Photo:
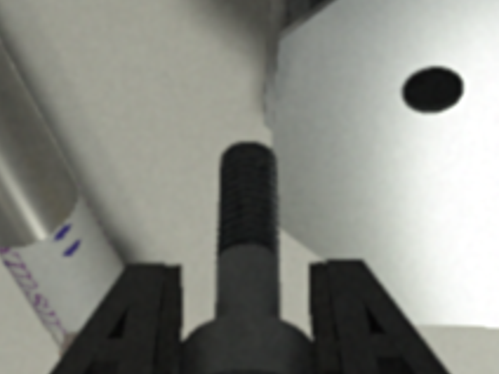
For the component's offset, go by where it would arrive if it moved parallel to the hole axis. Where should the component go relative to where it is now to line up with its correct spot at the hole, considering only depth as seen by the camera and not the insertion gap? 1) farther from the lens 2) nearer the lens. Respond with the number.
2
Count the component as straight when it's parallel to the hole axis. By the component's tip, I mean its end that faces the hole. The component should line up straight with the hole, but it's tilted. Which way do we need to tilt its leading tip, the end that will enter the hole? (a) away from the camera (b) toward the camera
a
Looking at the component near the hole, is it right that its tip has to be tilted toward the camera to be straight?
No
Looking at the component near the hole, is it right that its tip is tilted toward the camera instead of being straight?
Yes
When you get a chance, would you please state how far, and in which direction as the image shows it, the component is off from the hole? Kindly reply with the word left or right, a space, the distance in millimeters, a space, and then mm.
left 26.1 mm
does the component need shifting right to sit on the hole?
yes
